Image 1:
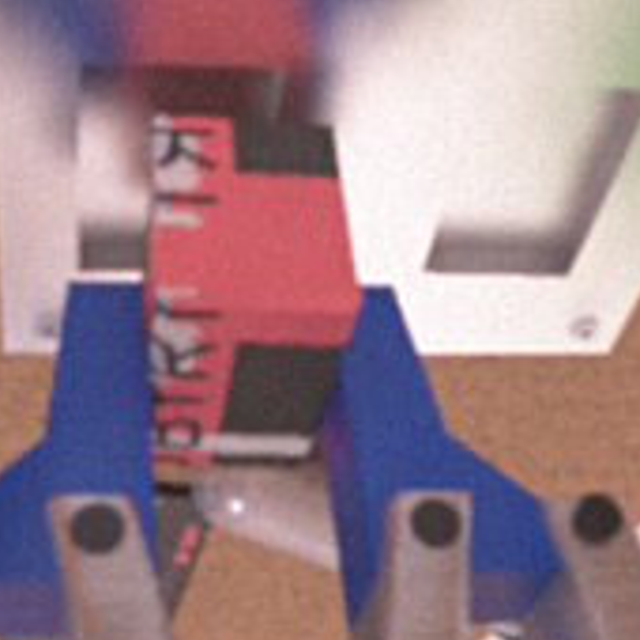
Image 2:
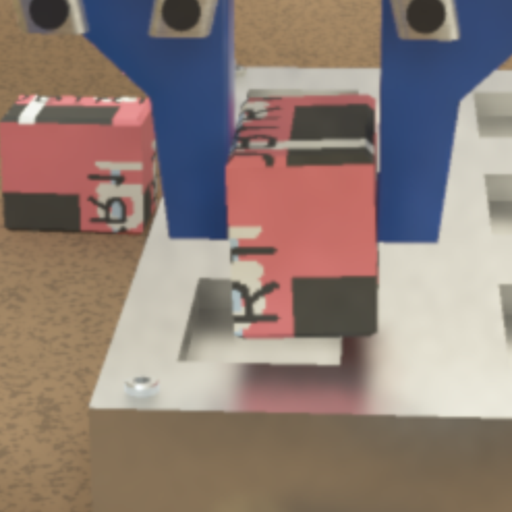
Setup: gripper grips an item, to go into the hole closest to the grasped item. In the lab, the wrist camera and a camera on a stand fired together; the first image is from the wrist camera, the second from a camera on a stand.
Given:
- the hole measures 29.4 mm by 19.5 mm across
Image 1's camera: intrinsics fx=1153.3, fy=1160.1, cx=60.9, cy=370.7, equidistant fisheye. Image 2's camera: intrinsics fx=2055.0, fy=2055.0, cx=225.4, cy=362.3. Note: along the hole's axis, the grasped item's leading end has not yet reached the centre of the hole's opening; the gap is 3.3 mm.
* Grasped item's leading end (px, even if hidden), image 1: [229, 211]
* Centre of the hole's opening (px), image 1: [172, 177]
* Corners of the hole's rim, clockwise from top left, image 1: [79, 64], [285, 67], [249, 272], [76, 272]
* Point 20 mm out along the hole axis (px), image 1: [186, 330]
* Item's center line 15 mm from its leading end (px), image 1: [237, 328]
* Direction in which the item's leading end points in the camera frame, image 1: [0.04, -0.81, 0.58]
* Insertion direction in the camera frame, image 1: [0.00, -0.80, 0.59]
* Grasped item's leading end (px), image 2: [310, 299]
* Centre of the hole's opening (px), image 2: [265, 319]
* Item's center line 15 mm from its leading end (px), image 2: [306, 185]
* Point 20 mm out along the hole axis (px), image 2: [265, 166]
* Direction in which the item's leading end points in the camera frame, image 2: [0.05, 0.92, 0.39]
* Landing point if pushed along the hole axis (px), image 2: [310, 324]
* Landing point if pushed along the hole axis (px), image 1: [226, 188]

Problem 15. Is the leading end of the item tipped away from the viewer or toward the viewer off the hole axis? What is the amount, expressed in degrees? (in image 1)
1 degree toward

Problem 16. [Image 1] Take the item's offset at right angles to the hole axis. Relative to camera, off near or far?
Far

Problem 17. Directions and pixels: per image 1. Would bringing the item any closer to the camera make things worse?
No

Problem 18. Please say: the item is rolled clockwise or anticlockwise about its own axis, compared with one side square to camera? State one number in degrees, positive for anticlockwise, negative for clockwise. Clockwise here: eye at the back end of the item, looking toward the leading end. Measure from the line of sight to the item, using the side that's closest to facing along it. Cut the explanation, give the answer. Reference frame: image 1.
-9

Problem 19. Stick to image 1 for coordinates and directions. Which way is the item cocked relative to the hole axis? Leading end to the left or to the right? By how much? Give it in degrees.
3 degrees right

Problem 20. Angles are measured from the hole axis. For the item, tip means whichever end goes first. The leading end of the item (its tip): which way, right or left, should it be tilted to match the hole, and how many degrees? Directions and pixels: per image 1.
Left, 3°

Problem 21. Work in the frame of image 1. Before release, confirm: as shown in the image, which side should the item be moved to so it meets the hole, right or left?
Left

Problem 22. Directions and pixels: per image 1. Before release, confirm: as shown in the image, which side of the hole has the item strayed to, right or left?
Right

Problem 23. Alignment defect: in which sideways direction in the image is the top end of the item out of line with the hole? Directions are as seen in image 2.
Left

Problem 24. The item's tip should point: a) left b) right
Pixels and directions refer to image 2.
a
